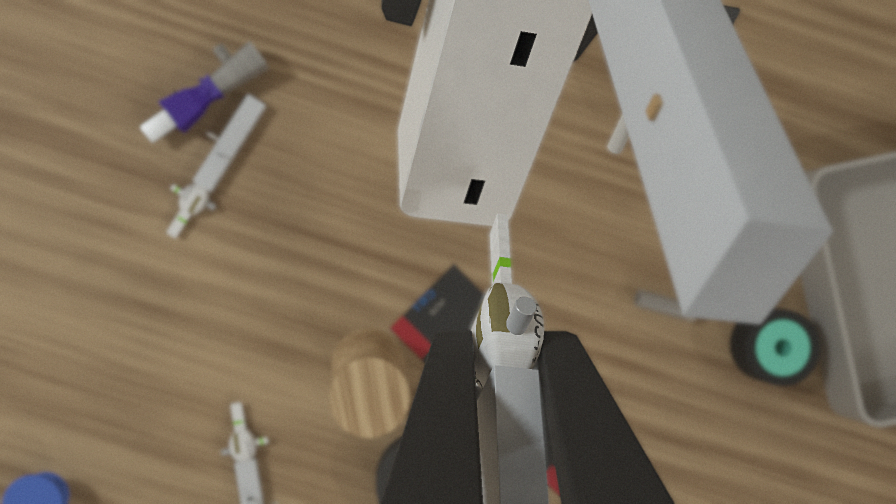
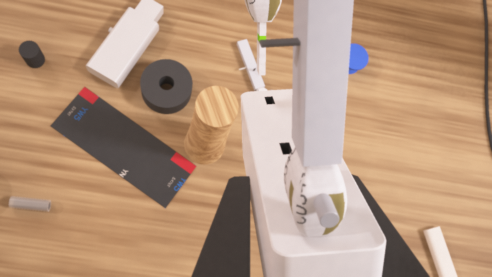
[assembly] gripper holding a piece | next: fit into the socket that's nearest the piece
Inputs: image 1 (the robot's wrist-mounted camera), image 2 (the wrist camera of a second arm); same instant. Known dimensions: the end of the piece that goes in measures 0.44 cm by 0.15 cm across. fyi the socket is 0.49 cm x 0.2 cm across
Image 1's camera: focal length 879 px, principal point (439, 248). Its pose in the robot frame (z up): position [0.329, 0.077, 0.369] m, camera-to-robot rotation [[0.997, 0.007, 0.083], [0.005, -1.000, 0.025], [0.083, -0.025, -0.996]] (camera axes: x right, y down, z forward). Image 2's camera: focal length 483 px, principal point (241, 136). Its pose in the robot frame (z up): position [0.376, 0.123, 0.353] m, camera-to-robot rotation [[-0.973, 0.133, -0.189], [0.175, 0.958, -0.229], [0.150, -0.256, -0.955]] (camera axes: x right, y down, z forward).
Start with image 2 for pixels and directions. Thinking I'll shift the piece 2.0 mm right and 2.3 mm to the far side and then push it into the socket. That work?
No. Swing the piece's tail end 4.6° to the near side, pivoting on its tip. Then make that move, and slide it straight in.
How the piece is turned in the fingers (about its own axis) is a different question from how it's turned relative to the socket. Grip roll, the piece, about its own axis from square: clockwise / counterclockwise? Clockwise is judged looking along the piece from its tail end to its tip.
Clockwise
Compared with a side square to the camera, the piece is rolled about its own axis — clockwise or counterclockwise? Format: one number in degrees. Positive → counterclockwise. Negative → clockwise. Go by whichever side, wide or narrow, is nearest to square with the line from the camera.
+7.9
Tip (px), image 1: (498, 223)
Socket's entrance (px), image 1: (474, 192)
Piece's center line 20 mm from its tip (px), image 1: (504, 347)
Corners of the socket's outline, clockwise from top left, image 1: (471, 179), (484, 180), (476, 204), (463, 203)
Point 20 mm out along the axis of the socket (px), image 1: (486, 299)
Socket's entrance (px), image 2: (269, 100)
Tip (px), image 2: (260, 73)
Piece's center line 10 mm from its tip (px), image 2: (261, 30)
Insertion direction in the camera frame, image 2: [0.03, 0.89, 0.46]
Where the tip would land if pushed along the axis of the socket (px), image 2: (261, 104)
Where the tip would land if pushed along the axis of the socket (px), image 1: (493, 183)
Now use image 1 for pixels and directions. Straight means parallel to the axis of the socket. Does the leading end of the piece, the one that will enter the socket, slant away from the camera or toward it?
toward
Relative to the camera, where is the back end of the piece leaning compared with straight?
Away from the camera
